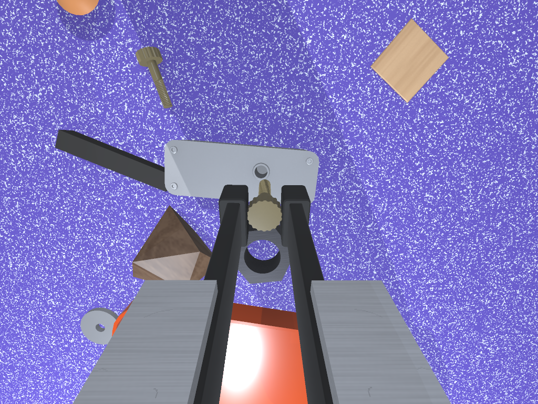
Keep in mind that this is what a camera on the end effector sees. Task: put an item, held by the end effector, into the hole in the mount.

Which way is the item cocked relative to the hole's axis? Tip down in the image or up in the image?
up

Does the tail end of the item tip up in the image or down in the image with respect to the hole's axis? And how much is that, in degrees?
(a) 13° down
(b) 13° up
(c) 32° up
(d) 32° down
a

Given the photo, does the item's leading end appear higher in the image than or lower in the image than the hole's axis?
lower

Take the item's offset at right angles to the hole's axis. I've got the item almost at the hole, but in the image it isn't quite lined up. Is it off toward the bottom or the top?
bottom

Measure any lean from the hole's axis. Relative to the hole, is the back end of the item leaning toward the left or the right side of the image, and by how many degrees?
Toward the right side, 2 degrees

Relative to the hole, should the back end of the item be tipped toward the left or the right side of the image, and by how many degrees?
Toward the left side, 2 degrees

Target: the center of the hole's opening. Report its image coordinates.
(261, 171)

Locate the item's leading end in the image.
(264, 184)

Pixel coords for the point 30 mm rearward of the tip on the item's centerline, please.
(264, 212)

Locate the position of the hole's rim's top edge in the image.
(260, 165)

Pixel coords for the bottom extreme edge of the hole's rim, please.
(261, 178)

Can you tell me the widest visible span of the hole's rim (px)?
13 px

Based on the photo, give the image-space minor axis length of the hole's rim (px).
13 px

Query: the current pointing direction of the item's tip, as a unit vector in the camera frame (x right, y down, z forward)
[-0.01, -0.45, 0.89]

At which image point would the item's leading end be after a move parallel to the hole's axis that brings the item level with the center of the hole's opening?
(265, 180)
